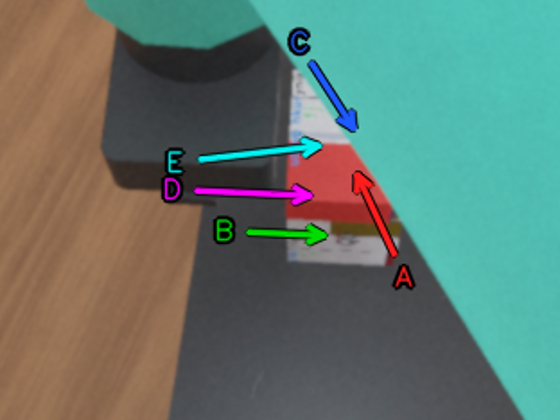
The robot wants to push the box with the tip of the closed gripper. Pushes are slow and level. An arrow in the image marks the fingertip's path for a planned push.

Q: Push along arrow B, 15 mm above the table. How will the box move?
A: It slides, and turns counterclockwise by about 15° (seen from above).
